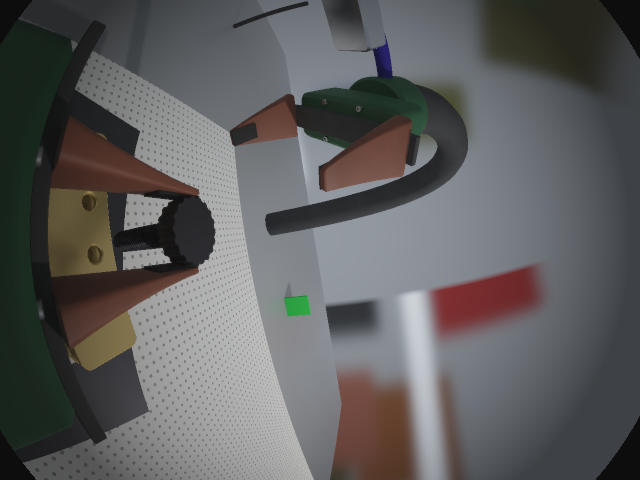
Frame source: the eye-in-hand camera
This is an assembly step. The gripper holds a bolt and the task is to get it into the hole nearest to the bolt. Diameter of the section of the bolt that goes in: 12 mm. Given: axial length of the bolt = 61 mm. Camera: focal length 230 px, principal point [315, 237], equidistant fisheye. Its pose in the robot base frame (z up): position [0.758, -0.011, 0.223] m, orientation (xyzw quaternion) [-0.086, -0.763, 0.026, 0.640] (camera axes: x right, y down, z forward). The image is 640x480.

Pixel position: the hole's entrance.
[95, 254]
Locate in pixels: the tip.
[120, 241]
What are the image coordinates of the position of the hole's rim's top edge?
[93, 245]
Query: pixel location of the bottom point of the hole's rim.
[97, 263]
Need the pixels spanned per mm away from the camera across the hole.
1.1
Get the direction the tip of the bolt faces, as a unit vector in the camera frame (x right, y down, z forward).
[-0.98, 0.09, 0.17]
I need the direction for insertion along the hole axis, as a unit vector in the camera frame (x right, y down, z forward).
[-0.97, 0.15, 0.18]
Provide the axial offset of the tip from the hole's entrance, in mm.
42.5
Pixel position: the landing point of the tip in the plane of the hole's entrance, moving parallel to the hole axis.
[93, 250]
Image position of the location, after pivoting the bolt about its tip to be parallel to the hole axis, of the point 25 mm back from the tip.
[144, 234]
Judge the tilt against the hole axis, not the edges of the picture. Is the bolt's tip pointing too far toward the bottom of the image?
No
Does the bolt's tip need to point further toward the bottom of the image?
Yes
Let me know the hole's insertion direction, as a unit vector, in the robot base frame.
[0.00, 0.00, -1.00]
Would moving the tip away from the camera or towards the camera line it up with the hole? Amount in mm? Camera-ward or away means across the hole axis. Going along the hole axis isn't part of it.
0.4 mm away
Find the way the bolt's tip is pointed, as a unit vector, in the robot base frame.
[0.01, -0.06, -1.00]
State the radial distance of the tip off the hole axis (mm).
2.7
